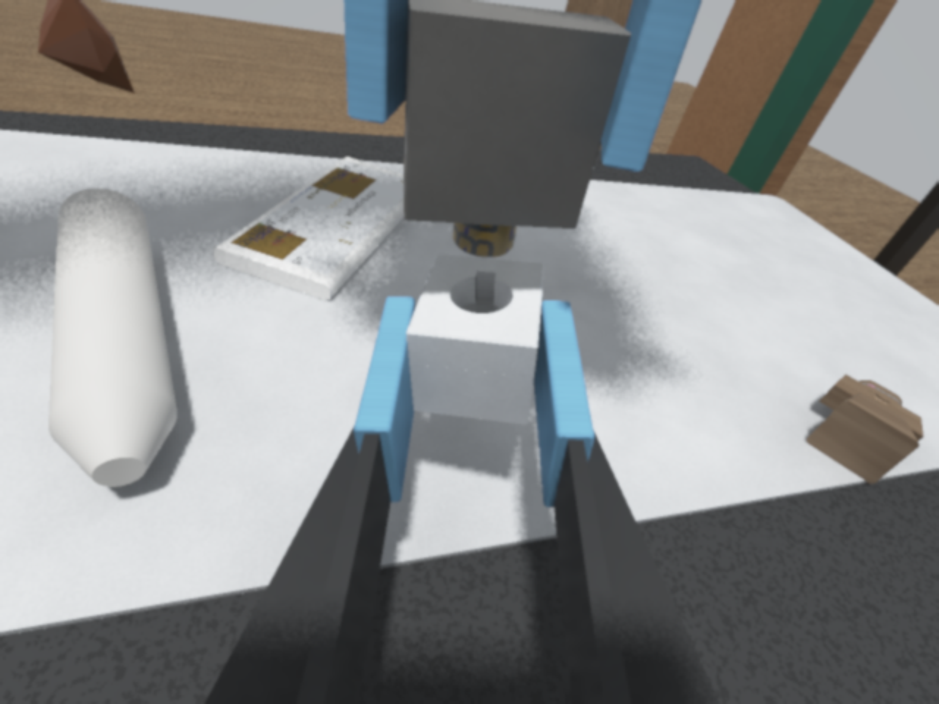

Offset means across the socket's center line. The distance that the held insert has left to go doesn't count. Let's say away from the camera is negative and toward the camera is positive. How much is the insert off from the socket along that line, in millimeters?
-2 mm

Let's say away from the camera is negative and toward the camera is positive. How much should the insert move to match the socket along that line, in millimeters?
+2 mm

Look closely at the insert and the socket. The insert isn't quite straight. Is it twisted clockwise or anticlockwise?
anticlockwise

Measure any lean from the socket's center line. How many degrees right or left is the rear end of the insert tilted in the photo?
6° right.

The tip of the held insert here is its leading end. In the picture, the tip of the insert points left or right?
left
